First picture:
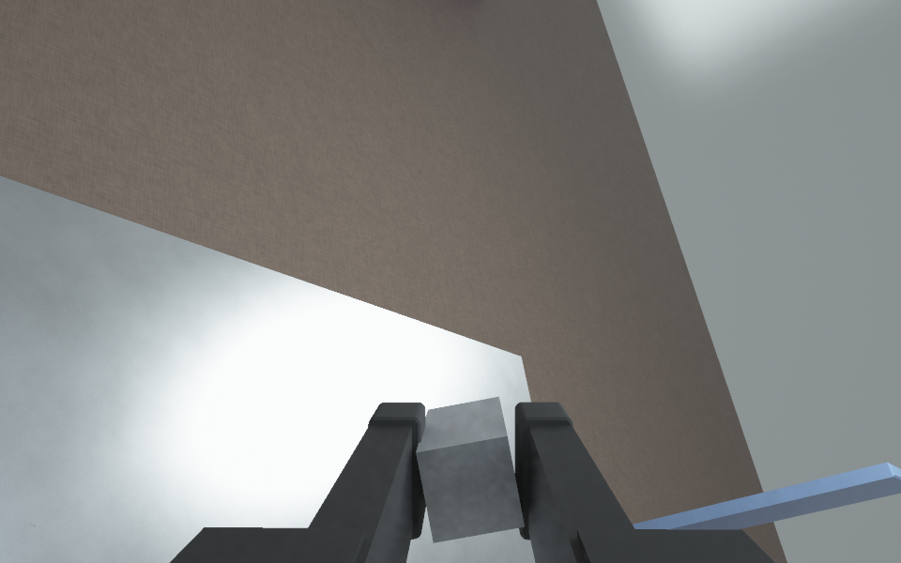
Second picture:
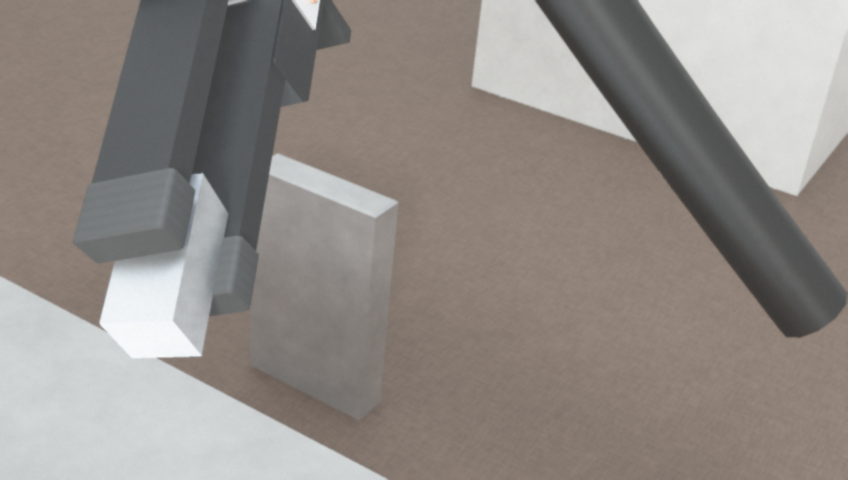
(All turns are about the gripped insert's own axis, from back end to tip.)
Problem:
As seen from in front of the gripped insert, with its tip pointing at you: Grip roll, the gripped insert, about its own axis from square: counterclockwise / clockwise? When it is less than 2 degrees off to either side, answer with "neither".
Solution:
Clockwise
